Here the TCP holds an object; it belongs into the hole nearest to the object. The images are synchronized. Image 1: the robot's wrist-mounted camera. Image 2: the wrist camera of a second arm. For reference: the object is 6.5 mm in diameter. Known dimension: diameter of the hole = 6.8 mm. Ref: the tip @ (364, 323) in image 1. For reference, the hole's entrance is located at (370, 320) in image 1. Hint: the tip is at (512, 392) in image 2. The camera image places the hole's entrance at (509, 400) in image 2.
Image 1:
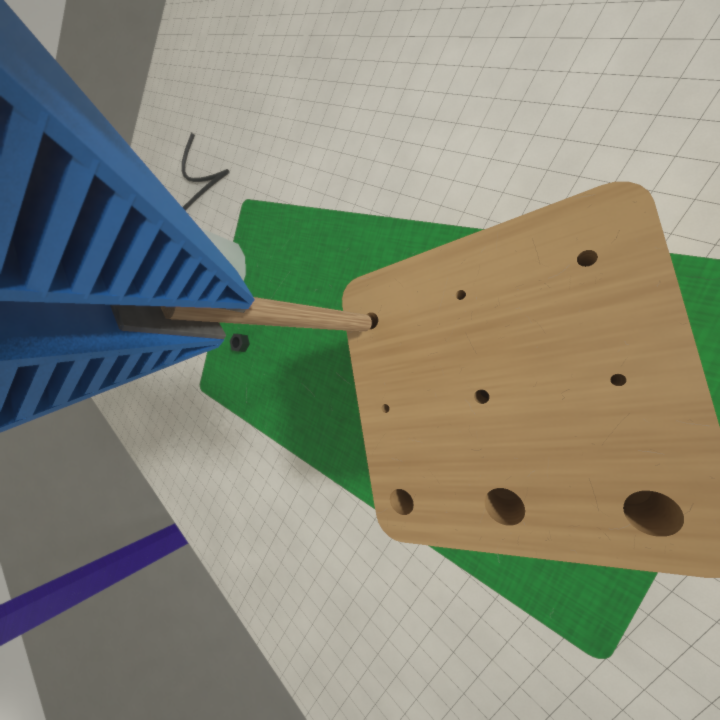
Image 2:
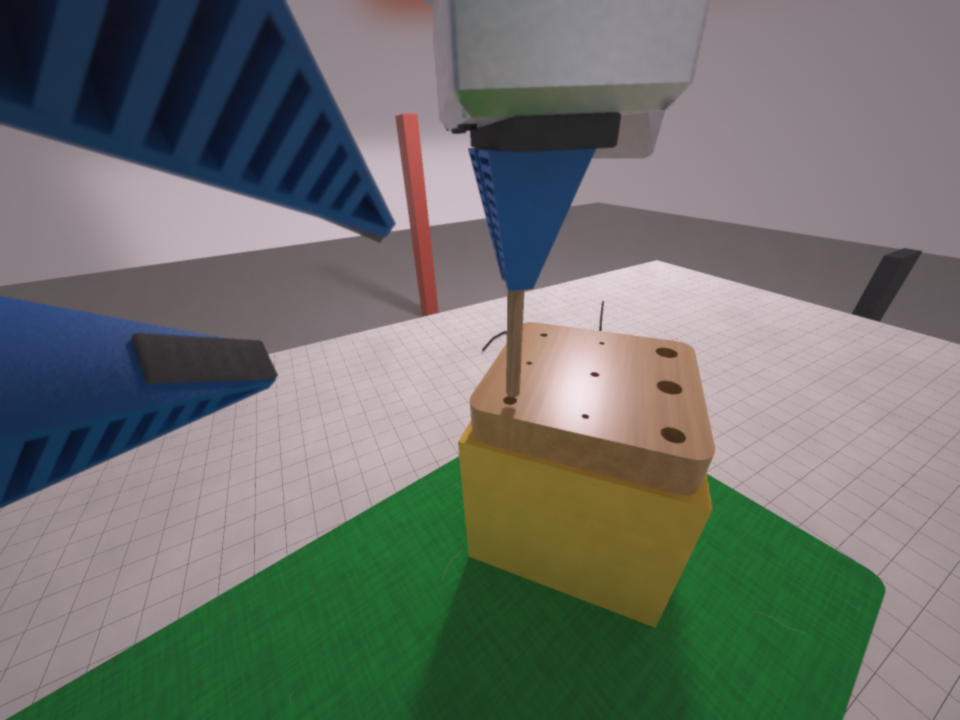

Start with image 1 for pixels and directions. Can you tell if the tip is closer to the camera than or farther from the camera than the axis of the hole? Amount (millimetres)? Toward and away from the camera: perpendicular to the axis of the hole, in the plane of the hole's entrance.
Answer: 0 mm
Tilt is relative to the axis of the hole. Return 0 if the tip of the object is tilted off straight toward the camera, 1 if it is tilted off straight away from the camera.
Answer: 0
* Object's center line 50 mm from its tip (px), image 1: (250, 310)
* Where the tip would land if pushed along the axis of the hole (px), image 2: (512, 401)
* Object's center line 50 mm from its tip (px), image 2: (515, 295)
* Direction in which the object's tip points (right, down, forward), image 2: [0.03, 0.79, 0.61]
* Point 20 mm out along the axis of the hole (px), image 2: (510, 364)
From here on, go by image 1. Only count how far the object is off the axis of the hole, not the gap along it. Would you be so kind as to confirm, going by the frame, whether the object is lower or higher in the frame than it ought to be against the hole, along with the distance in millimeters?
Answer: Lower, 1 mm
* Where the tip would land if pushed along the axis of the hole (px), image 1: (370, 324)
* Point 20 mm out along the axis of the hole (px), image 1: (344, 313)
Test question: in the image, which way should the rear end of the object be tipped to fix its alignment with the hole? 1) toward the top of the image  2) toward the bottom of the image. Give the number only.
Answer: 1
